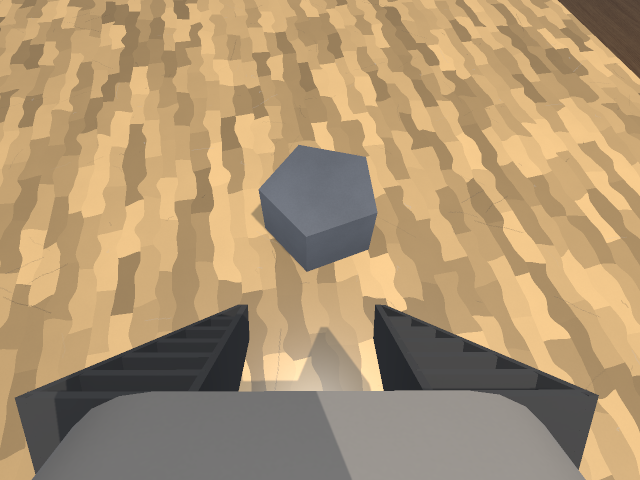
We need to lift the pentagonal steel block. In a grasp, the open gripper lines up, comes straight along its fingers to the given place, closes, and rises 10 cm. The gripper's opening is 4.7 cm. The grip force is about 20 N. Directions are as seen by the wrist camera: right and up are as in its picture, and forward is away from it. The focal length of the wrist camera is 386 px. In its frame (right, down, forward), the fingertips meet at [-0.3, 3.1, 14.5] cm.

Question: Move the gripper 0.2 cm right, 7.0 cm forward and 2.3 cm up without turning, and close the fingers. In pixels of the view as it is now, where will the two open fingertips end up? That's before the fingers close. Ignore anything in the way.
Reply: [276, 254] and [360, 254]

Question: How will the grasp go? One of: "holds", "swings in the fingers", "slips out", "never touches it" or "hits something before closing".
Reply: slips out

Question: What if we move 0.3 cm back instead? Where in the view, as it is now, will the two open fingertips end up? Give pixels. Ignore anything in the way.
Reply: [247, 325] and [375, 325]

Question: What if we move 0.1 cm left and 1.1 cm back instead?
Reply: [239, 328] and [374, 328]

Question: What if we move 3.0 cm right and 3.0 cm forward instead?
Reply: [326, 307] and [430, 307]

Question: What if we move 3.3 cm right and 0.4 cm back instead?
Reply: [337, 323] and [465, 323]
